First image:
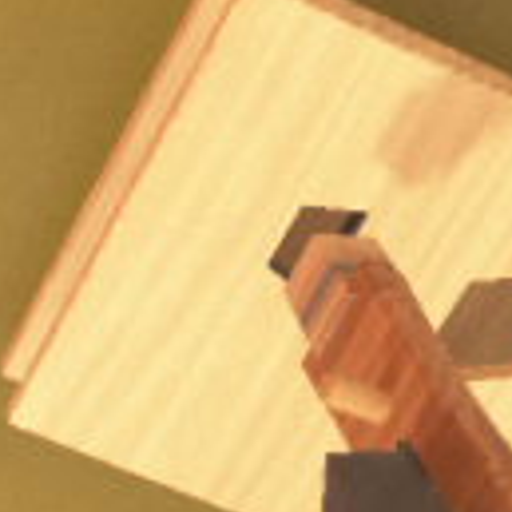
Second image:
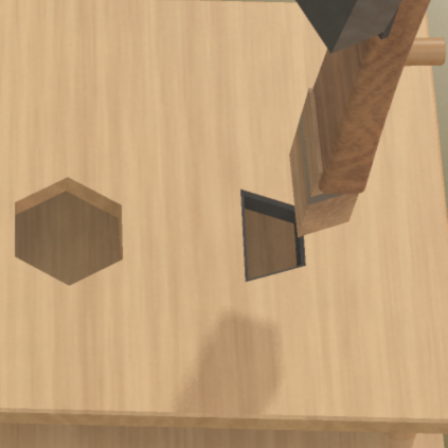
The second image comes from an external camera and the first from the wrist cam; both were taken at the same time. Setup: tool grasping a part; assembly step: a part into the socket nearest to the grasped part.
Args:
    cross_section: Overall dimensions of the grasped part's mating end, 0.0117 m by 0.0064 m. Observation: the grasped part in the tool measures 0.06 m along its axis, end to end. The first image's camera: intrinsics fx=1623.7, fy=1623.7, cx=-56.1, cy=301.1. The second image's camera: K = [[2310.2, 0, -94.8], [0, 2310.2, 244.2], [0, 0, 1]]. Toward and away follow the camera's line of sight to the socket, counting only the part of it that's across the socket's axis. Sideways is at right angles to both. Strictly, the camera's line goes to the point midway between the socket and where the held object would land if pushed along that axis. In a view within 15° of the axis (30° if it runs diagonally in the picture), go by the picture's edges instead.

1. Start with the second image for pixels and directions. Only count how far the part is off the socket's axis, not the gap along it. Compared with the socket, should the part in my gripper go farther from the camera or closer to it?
It should go farther from the camera.

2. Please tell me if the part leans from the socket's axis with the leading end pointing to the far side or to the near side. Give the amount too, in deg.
0°

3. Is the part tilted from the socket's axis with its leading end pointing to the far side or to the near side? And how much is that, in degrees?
0°

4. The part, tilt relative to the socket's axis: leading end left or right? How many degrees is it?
0°

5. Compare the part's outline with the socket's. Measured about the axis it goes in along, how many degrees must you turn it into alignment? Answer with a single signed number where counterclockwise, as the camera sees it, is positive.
-2 degrees

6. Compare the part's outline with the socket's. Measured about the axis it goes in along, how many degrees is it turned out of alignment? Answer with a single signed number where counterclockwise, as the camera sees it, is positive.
+2 degrees
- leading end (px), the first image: (322, 270)
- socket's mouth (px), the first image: (312, 247)
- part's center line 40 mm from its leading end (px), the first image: (429, 456)
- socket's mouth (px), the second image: (273, 235)
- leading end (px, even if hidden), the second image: (318, 197)
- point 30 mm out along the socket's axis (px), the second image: (311, 113)
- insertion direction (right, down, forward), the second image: [-0.01, 0.47, 0.88]
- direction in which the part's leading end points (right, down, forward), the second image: [0.00, 0.47, 0.88]
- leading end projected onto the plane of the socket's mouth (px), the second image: (300, 250)
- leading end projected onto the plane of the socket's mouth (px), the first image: (296, 222)
